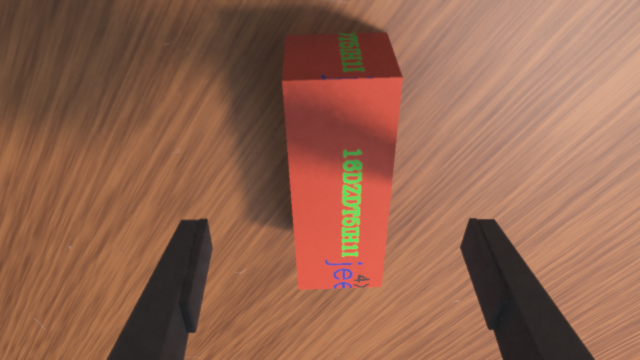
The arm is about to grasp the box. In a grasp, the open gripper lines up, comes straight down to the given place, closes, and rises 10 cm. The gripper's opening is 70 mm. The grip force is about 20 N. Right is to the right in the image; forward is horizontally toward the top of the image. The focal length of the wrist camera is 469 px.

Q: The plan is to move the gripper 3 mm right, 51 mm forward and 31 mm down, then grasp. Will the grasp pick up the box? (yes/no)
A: no

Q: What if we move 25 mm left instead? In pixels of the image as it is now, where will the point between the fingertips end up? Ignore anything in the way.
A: [246, 234]

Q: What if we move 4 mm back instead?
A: [338, 241]

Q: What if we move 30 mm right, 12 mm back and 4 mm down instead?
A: [436, 247]

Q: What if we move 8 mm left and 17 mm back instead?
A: [310, 272]
